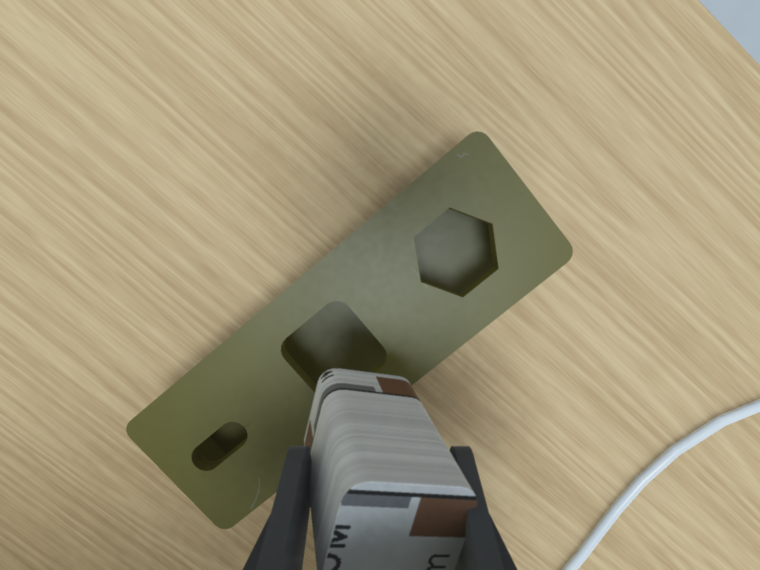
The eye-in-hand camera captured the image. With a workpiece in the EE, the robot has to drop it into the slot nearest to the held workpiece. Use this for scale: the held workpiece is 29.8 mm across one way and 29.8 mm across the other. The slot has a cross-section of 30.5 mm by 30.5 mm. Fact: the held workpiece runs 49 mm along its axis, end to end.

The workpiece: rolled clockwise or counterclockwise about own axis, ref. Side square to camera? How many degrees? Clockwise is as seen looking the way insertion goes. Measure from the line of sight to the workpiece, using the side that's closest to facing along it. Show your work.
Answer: Across its tip, its midline runs from (310, 410) to (402, 419)
Square to the camera, that would run from (311, 431) to (403, 399)
So it's rolled about 29° clockwise
Final answer: 29° clockwise
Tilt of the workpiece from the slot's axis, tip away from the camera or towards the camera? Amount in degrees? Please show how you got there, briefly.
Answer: Tip at (358, 415)
30 mm back along its center line: (379, 482)
If it were straight, that would be at (352, 469)
The difference has a component of 9.8 px away from the camera
At about 3.77 px/mm, that's 9.8 / 3.77 = 2.6 mm
Its back end leans asin(2.6 / 30) = 5° that way, so its tip points towards the camera
Final answer: 5° towards
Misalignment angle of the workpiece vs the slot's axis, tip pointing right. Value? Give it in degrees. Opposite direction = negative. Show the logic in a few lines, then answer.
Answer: Tip at (358, 415)
30 mm back along its center line: (379, 482)
If it were straight, that would be at (352, 469)
The difference has a component of 29.8 px right
At about 4.06 px/mm, that's 29.8 / 4.06 = 7.3 mm
Its back end leans asin(7.3 / 30) = 14° that way, so its tip points left
Final answer: -14
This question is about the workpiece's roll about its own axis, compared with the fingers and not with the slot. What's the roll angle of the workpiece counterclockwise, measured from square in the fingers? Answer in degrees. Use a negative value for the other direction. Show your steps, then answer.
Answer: Across its tip, its midline runs from (310, 410) to (402, 419)
Square in the fingers, that would run from (309, 421) to (404, 409)
So it's rolled about 14° clockwise
Final answer: -14
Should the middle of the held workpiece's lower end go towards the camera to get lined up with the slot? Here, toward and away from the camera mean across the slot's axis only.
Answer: yes
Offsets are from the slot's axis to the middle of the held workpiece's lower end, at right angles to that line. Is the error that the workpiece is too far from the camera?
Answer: Yes
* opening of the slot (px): (333, 353)
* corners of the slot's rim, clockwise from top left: (274, 347), (338, 294), (393, 358), (329, 409)
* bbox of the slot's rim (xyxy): [274, 294, 393, 409]
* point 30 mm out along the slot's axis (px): (323, 383)
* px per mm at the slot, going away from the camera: 2.7
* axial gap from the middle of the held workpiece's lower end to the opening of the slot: 25.5 mm
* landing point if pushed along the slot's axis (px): (361, 384)
